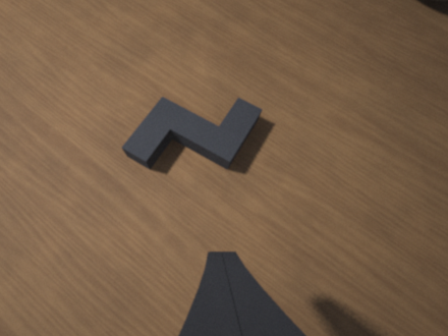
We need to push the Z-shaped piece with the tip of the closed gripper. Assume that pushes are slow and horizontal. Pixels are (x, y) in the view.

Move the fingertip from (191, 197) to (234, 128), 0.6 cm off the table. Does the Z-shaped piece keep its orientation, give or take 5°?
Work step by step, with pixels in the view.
In the view, it goes mostly up.
The center of mass is at (194, 133).
The push's line passes right of the center of mass.
Pushing up, right of the center of mass, turns it counterclockwise.
Answer: No
